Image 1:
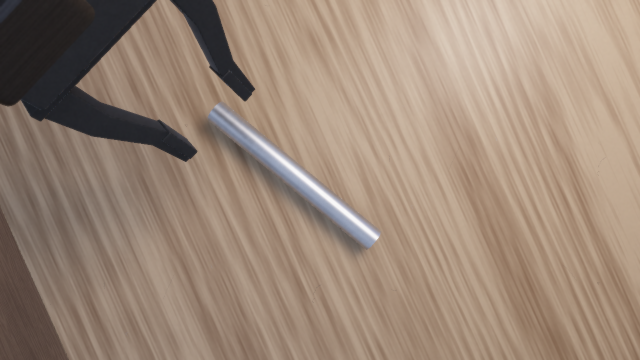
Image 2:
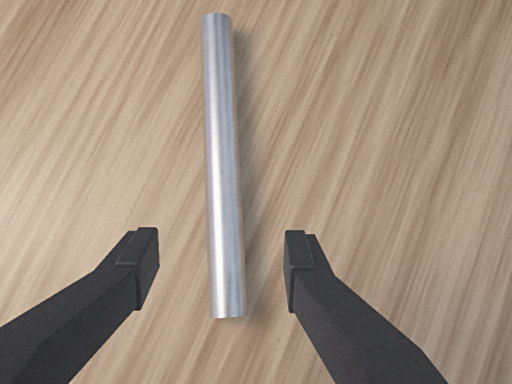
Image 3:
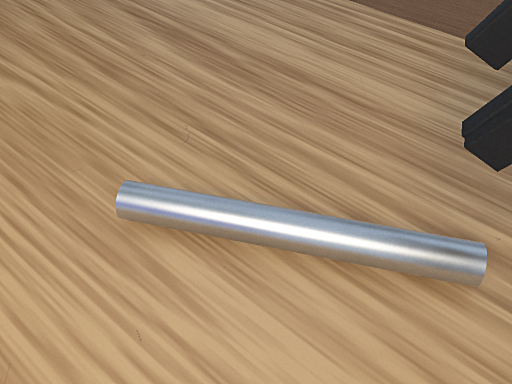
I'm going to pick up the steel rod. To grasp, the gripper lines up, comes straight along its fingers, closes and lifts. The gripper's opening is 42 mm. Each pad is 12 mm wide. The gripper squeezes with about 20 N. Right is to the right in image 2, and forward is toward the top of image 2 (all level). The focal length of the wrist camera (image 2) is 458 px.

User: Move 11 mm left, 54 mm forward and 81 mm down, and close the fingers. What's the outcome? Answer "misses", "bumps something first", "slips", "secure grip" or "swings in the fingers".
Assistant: secure grip
